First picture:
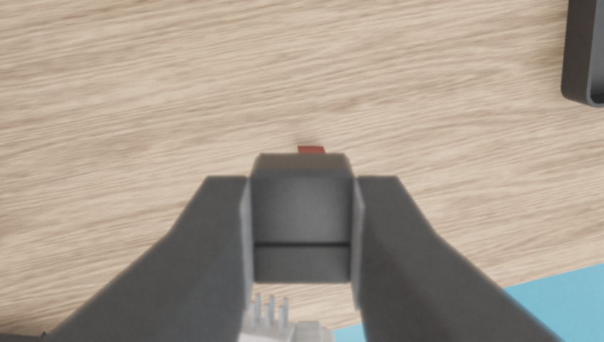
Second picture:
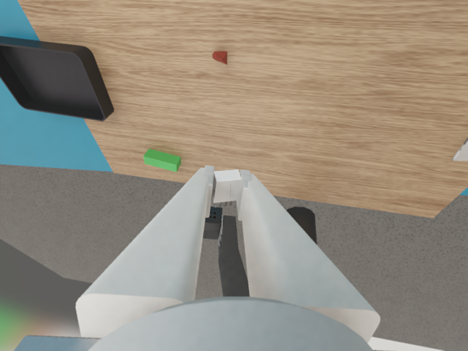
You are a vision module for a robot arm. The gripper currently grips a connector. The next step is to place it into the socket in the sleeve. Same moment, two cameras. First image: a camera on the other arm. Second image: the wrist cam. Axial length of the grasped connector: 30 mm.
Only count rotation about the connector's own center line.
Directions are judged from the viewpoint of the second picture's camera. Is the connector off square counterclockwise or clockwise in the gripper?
Counterclockwise
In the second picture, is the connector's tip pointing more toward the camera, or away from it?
Away
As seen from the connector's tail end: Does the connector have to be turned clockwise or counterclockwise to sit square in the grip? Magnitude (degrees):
Clockwise, 15°
